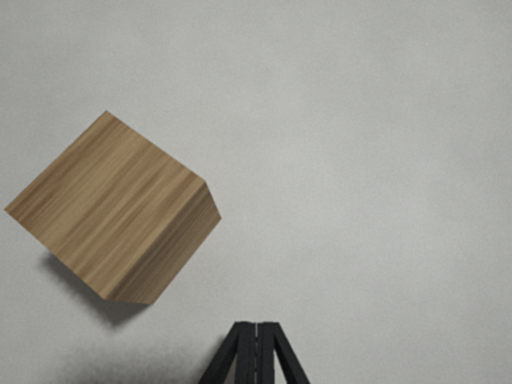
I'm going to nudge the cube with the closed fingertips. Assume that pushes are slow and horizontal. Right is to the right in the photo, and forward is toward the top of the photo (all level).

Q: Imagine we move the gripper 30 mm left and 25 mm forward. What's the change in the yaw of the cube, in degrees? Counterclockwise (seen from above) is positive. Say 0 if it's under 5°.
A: 0
